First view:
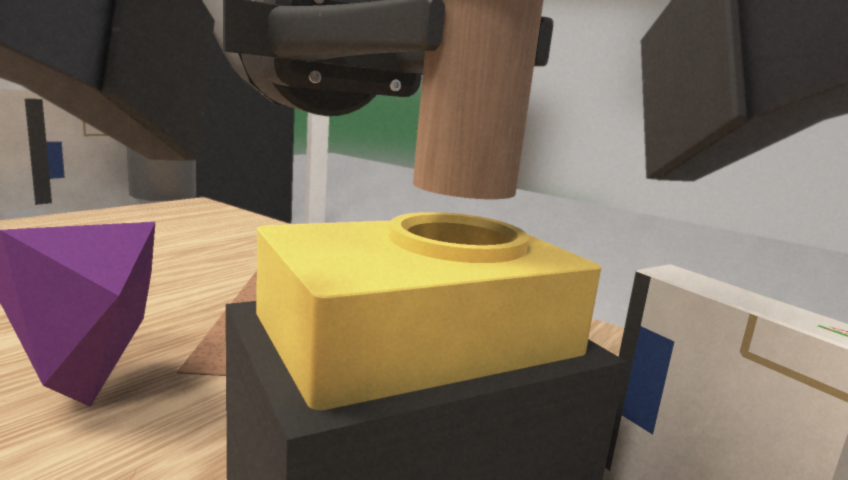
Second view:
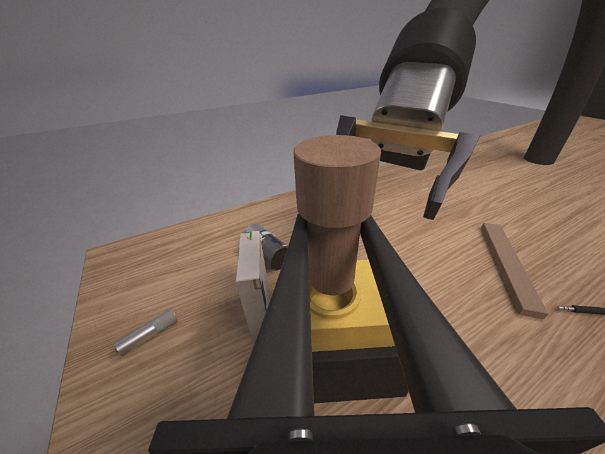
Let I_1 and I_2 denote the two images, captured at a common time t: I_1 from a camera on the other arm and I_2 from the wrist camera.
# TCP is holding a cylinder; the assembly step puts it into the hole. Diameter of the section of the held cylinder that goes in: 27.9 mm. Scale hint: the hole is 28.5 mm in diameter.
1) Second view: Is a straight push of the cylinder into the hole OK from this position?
Yes. It's lined up and straight, so slide it straight in.
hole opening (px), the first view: [459, 228]
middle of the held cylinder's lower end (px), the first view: [464, 188]
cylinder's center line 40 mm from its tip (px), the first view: [482, 32]
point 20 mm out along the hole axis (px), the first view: [467, 156]
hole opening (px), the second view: [331, 289]
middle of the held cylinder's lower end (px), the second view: [331, 277]
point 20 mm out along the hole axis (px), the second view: [332, 267]
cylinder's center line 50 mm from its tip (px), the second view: [334, 208]
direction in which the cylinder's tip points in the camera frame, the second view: [0.03, 0.80, 0.60]
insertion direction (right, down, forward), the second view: [0.03, 0.80, 0.60]
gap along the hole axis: 11.3 mm
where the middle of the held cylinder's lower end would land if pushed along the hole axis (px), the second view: [330, 289]
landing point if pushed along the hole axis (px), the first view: [459, 228]
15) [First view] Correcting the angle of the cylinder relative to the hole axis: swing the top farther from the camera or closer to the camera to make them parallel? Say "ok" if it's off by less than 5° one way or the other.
ok
